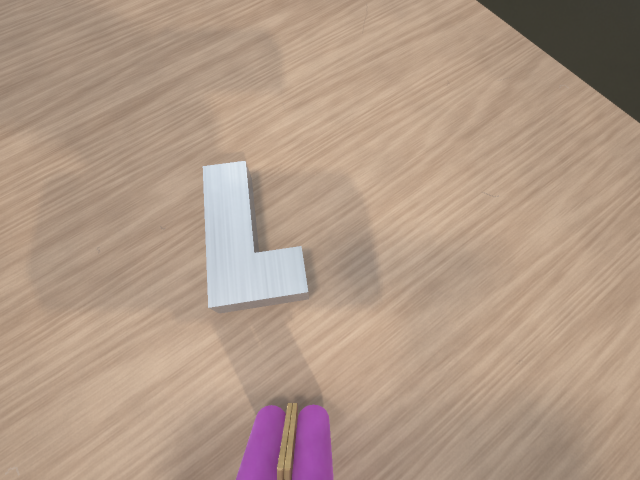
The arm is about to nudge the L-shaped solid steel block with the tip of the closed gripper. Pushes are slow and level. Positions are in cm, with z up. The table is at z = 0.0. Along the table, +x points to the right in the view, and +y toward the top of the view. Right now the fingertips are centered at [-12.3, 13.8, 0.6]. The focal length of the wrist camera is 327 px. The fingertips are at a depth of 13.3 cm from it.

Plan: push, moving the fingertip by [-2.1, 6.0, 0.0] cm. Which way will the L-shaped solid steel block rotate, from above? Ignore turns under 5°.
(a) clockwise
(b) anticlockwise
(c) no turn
c
